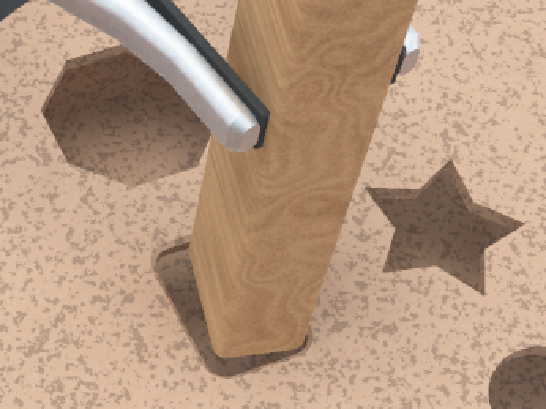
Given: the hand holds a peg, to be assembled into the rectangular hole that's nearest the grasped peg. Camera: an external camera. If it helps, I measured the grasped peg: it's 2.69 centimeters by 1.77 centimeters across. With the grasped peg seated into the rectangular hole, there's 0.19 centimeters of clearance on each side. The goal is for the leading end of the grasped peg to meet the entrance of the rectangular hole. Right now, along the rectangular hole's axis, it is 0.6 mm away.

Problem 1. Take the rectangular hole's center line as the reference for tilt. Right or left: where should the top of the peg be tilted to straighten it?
right
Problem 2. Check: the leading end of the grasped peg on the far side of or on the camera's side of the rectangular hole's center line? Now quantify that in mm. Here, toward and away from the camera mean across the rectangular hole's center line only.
Far side, 1 mm
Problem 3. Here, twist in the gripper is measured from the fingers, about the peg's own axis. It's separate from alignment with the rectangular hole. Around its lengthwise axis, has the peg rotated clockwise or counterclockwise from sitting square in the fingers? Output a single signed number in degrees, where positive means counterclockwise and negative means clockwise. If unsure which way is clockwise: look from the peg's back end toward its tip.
-22.1
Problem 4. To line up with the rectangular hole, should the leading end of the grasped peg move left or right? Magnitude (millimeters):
Left, 2 mm
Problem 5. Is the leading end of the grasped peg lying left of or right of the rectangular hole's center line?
Right
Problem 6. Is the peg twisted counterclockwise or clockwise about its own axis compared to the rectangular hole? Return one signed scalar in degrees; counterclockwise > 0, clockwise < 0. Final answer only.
-13.3
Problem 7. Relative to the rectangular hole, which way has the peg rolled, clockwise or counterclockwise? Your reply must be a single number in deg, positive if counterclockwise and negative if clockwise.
-13.3
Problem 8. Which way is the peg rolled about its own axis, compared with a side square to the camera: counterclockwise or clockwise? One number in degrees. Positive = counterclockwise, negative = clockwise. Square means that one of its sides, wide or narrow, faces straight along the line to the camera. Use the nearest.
25.4
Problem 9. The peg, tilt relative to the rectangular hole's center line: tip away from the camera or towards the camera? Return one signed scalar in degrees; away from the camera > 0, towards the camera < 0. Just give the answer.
-0.4
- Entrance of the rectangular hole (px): (231, 298)
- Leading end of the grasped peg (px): (245, 294)
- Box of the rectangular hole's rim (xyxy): [148, 220, 315, 380]
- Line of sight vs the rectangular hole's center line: 32.7°
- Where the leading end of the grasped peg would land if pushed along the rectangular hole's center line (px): (244, 296)
